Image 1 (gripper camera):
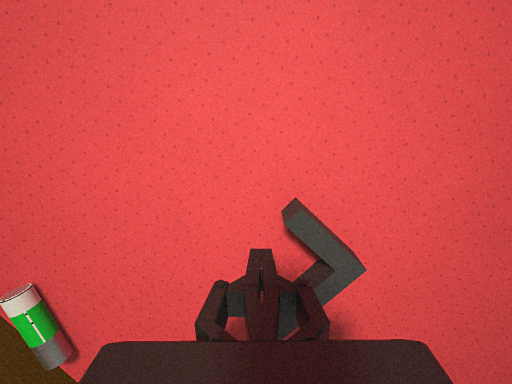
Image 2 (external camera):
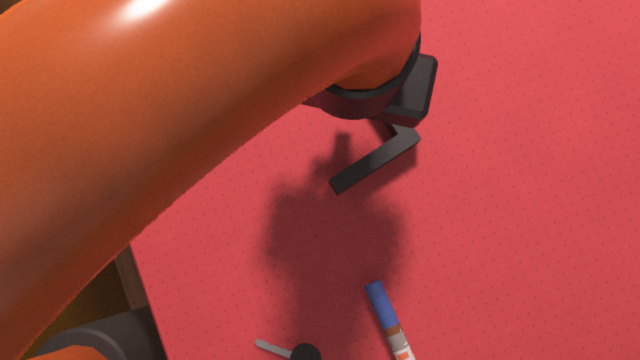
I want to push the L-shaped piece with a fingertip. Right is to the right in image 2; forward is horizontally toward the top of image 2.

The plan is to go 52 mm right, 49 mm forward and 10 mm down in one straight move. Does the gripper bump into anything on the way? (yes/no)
yes
